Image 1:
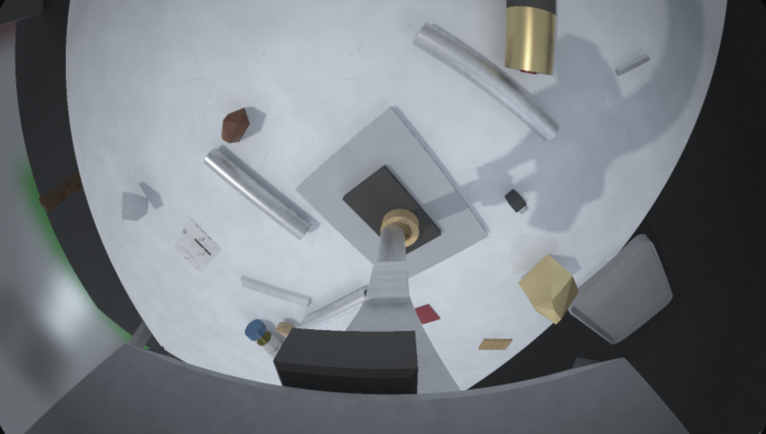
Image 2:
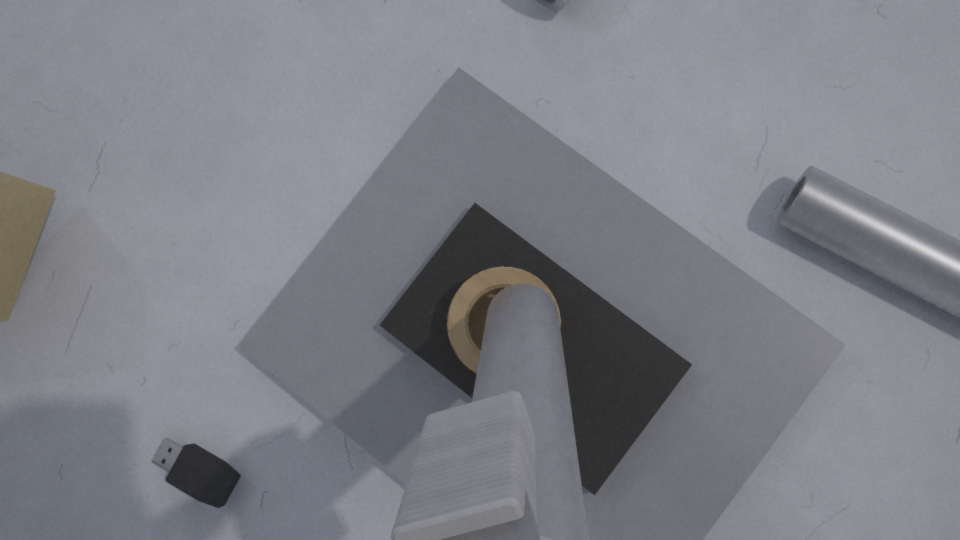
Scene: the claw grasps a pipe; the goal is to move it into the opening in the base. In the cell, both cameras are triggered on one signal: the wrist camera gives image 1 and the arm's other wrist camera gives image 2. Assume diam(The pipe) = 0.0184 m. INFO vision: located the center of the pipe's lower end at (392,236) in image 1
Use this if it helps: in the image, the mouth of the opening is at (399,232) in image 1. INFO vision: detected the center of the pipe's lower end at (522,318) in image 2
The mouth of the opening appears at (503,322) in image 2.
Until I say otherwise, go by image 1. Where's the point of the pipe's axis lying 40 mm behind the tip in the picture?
(391,254)

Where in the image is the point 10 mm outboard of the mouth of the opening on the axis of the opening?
(398,240)

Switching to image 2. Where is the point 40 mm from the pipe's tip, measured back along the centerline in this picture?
(521,373)

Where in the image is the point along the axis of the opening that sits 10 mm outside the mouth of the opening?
(501,320)

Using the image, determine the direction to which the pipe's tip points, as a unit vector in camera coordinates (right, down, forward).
[0.05, -0.22, 0.97]

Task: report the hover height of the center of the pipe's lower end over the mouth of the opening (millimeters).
5.1 mm

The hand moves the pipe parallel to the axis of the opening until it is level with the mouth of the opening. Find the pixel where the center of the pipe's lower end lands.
(523,319)

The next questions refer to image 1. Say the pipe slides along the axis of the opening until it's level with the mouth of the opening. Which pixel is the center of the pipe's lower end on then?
(392,232)

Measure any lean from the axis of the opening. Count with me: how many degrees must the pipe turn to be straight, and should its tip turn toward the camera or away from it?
21 degrees, toward the camera.

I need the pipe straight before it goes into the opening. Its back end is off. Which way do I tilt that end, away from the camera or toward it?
Away from the camera.

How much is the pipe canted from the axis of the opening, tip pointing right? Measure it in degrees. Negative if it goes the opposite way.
-2

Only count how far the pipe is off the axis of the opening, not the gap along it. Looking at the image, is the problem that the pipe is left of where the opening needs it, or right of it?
It's left of it.

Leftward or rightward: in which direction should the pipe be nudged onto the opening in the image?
Rightward

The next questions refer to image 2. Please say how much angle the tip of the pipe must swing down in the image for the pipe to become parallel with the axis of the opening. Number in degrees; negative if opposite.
21

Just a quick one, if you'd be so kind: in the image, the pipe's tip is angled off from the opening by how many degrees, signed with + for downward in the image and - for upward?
-21°
